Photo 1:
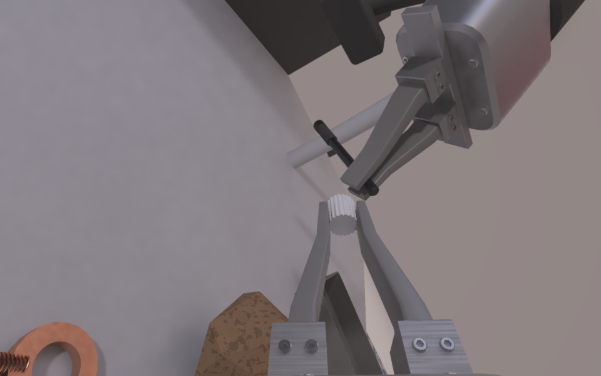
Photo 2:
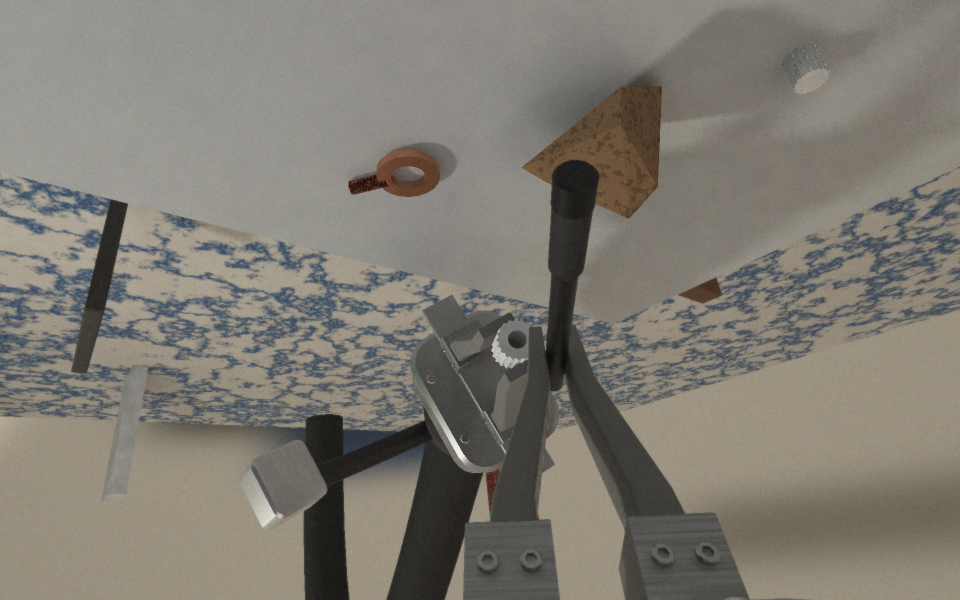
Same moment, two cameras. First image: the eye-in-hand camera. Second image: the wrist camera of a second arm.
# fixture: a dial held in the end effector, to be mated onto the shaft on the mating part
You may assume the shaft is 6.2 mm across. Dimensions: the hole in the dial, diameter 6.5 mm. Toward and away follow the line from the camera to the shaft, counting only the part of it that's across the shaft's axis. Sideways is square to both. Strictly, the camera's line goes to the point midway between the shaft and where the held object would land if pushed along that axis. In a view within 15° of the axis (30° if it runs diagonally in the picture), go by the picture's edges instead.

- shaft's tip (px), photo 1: [374, 192]
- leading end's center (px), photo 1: [340, 204]
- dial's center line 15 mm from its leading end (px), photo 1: [343, 225]
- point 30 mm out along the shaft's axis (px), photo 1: [406, 230]
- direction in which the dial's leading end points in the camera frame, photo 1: [0.01, -0.61, 0.80]
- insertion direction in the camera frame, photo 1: [-0.30, -0.56, 0.77]
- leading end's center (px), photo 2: [517, 339]
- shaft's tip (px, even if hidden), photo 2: [553, 384]
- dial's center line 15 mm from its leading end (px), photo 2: [510, 349]
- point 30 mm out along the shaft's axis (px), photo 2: [549, 419]
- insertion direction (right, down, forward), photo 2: [-0.07, -0.56, -0.82]
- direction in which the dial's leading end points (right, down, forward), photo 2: [0.09, -0.32, -0.94]
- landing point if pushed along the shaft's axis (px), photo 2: [517, 335]
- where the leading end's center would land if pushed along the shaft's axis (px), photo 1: [338, 201]
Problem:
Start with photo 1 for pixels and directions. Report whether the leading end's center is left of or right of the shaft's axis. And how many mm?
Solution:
left, 18.2 mm
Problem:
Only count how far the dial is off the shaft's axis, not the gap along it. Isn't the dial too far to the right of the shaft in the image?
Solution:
No
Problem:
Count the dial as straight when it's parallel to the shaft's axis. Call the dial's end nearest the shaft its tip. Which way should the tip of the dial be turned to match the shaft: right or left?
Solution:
Left
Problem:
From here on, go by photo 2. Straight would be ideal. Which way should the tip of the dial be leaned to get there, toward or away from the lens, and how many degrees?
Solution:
Away from the lens, 15°
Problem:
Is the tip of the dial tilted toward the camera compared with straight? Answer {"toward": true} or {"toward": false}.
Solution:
{"toward": true}
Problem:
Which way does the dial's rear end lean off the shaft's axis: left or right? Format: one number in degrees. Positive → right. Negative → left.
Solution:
-11
